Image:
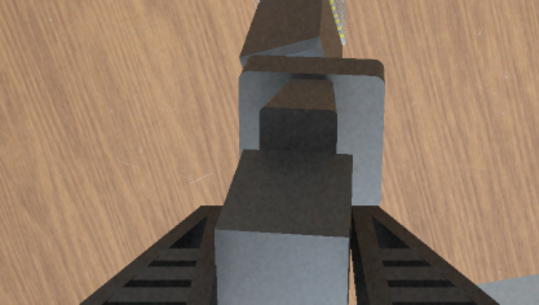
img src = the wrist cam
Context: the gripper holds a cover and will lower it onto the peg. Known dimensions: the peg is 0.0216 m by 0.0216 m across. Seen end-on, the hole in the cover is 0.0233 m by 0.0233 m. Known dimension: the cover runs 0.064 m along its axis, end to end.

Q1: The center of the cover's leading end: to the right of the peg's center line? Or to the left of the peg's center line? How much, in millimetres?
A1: 6.5 mm right
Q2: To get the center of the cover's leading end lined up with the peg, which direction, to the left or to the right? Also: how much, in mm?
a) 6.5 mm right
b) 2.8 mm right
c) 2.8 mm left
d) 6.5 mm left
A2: d
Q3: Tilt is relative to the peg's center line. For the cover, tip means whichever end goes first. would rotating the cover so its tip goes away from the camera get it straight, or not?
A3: no
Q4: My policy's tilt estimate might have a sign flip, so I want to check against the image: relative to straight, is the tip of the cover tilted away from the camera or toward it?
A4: The tip is tilted away from the camera.
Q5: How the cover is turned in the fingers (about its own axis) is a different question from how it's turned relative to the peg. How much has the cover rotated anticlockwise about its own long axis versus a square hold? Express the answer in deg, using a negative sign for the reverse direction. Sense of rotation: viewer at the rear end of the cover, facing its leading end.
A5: 0
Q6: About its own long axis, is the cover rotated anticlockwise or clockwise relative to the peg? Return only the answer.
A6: Clockwise
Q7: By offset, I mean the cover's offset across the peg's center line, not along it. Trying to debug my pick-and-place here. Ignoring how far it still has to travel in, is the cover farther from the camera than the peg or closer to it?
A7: Closer
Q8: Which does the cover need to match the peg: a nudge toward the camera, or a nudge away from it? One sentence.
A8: It needs a nudge away from the camera.
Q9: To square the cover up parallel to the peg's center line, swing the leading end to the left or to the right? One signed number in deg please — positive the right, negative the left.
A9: -2
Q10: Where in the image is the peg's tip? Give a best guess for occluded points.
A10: [290, 87]
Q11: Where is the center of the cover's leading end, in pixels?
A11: [314, 120]
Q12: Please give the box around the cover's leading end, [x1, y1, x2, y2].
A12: [246, 53, 384, 185]
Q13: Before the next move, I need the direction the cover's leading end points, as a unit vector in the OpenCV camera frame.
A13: [0.10, -0.26, 0.96]
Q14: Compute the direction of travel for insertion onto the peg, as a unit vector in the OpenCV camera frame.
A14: [0.07, -0.29, 0.95]
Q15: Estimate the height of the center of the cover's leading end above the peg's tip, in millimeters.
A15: 25.2
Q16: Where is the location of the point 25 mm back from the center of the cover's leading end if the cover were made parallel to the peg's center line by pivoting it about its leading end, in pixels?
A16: [309, 179]
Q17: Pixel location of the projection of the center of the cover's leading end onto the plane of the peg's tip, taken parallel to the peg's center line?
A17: [317, 76]
